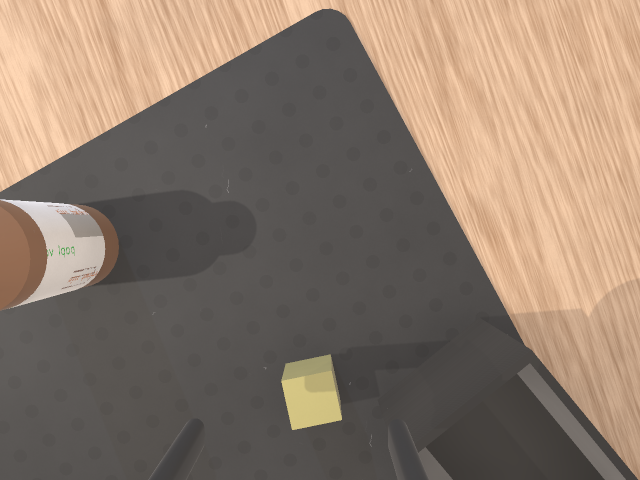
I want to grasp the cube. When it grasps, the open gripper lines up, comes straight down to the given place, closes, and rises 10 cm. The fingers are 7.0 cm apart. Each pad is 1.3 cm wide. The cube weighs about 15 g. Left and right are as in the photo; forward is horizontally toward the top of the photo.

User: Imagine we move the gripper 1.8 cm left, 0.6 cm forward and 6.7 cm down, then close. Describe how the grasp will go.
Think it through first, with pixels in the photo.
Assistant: Open fingertips: [206, 361] and [335, 361]
Their height above the table: 0.9 cm
Way in: clear.
The fingers overlap it by 1.7 cm from their tips.
They meet a corner or a slope.
That's too steep for friction to hold.
Answer: It slips out as the fingers close.

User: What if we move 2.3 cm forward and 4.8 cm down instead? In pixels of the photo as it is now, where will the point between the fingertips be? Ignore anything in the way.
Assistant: [302, 341]

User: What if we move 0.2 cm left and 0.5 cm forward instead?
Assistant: [291, 422]
